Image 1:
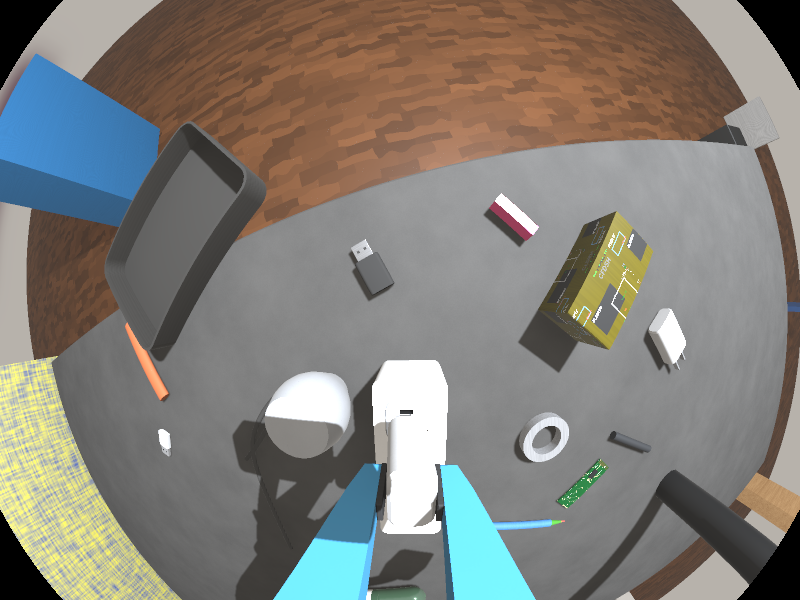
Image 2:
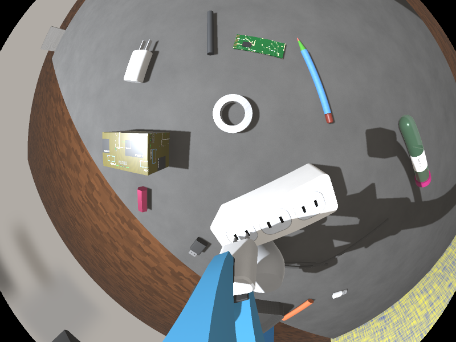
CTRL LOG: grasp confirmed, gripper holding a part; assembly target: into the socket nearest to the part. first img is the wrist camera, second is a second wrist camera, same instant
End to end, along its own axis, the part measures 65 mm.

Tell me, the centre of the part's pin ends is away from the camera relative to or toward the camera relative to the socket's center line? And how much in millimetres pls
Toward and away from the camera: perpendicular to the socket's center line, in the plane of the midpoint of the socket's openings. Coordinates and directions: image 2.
away, 0.4 mm
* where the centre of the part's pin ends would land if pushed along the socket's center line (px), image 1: [405, 422]
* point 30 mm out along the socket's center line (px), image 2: [237, 255]
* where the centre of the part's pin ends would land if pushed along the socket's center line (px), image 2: [242, 235]
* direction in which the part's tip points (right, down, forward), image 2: [0.19, -0.16, 0.97]
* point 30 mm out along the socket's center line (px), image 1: [404, 447]
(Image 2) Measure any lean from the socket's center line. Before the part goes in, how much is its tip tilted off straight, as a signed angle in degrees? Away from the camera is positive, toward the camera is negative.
+4°
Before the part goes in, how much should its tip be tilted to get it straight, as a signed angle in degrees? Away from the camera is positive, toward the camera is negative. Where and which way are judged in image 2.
-4°
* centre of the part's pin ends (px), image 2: [242, 237]
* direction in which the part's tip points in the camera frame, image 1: [-0.02, -0.04, 1.00]
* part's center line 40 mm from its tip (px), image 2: [235, 264]
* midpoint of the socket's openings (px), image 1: [406, 421]
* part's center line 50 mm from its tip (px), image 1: [409, 478]
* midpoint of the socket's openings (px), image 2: [241, 235]
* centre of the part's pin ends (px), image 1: [405, 425]
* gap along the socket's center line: 3.6 mm
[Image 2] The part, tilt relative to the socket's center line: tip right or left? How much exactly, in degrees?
right, 1 degree
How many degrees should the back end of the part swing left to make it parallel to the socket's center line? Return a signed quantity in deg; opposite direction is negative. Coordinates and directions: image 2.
-1
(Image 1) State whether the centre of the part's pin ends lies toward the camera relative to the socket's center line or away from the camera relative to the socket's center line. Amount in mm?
away, 0.5 mm
